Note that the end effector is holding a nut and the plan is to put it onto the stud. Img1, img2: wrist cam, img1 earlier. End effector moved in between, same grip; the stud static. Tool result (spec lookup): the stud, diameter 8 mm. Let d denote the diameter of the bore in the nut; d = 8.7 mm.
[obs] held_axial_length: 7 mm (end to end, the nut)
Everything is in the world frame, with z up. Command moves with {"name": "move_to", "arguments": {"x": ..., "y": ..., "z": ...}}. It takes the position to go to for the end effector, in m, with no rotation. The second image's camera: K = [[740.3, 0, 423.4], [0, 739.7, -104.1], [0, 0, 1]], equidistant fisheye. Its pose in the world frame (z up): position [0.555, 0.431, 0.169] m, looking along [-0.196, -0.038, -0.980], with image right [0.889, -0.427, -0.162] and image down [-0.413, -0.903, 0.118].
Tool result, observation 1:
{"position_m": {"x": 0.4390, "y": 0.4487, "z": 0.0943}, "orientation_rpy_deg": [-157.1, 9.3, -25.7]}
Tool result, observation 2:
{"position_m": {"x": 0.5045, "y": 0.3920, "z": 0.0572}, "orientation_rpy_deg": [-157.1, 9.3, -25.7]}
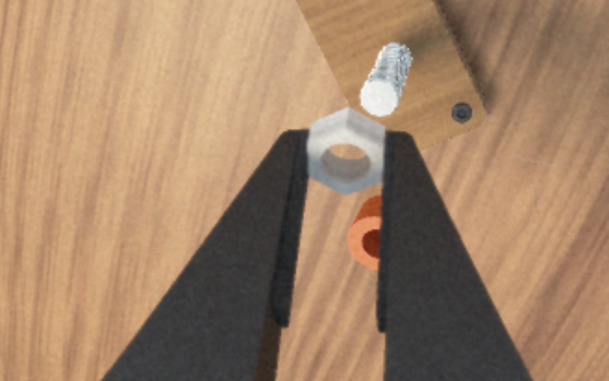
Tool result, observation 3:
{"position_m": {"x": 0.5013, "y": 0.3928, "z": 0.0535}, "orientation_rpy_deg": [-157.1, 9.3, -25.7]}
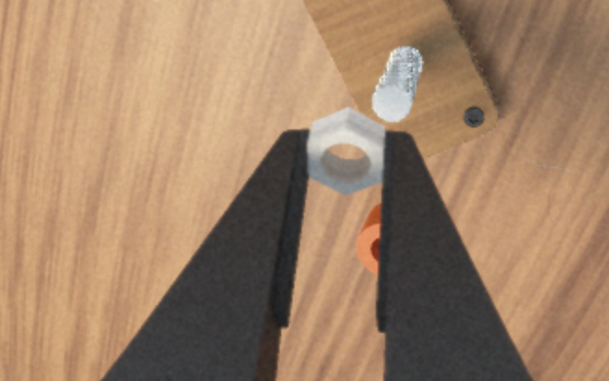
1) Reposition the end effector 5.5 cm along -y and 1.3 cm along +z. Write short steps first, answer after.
Now at {"x": 0.5013, "y": 0.3928, "z": 0.0535}
Move by {"x": 0.0000, "y": -0.0550, "z": 0.0130}
x: 0.5013 + 0.0000 = 0.5013
y: 0.3928 - 0.0550 = 0.3378
z: 0.0535 + 0.0130 = 0.0665
Final answer: {"name": "move_to", "arguments": {"x": 0.5013, "y": 0.3378, "z": 0.0665}}
